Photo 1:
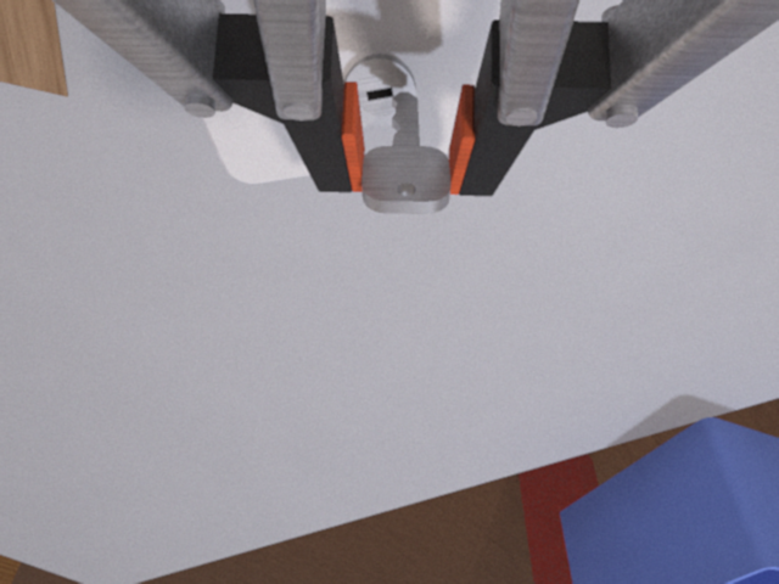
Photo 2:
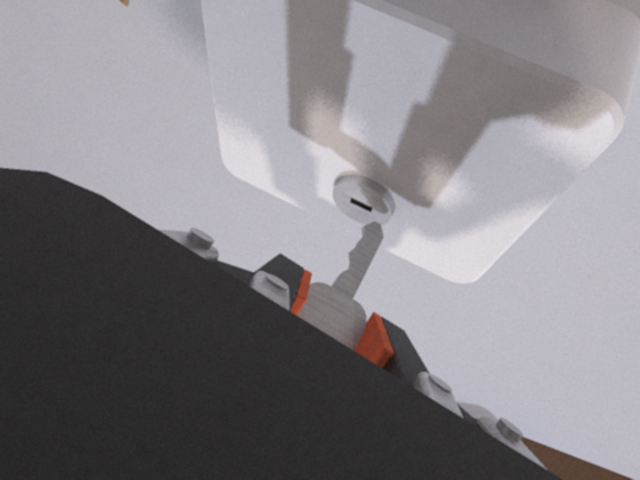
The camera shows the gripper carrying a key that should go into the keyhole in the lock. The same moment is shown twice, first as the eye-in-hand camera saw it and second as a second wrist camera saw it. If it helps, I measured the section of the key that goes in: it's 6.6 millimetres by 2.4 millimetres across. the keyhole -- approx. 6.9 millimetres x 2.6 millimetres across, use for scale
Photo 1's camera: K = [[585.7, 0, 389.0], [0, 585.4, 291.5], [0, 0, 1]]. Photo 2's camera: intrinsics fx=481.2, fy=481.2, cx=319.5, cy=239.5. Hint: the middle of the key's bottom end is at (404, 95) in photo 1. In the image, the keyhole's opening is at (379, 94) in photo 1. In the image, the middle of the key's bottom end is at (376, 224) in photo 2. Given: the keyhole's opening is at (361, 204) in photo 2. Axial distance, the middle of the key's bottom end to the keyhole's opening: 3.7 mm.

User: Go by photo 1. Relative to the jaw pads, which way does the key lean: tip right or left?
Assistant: Left
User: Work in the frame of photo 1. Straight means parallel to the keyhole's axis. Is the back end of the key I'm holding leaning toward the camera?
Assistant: No.
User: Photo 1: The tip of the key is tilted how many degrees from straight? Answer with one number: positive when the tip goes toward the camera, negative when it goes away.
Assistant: +5.2°
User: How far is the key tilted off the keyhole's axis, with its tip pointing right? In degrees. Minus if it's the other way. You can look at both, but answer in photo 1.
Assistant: -1.4
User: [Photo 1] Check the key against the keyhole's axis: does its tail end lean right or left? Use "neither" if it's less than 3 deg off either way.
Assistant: neither
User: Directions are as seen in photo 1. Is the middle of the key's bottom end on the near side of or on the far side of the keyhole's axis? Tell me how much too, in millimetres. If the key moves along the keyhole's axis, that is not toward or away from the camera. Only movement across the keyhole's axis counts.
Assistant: Near side, 1.7 mm
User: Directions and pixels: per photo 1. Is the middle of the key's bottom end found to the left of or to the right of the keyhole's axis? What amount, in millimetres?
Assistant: Right, 6.2 mm
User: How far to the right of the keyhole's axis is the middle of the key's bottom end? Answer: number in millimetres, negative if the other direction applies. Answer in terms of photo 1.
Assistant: 6.2
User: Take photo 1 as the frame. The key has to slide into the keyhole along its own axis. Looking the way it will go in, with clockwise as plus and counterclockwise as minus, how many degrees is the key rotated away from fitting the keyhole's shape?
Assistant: +11.7°
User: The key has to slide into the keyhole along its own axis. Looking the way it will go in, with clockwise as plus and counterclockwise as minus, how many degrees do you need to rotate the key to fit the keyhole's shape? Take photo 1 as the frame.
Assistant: -11.7°
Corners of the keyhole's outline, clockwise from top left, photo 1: (365, 91), (391, 86), (393, 96), (368, 101)
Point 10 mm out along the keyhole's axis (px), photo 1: (378, 112)
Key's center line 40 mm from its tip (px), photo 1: (406, 201)
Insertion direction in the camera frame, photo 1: [0.02, -0.71, 0.71]
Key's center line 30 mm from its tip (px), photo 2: (329, 316)
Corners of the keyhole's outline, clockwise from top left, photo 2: (351, 197), (373, 207), (371, 212), (349, 202)
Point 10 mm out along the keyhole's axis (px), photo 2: (346, 231)
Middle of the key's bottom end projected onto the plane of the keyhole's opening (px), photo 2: (381, 214)
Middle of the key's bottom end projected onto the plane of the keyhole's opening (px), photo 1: (404, 89)
